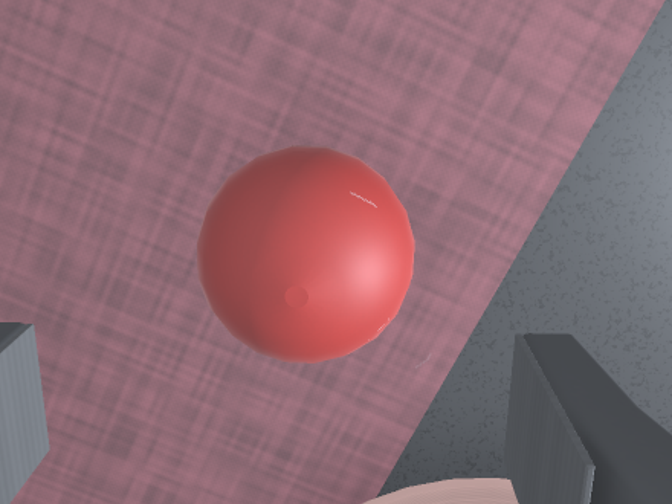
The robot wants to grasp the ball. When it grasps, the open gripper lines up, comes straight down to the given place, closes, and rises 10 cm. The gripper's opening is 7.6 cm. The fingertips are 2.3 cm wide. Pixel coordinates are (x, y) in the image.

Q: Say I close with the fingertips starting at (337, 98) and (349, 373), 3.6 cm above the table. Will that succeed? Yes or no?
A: Yes
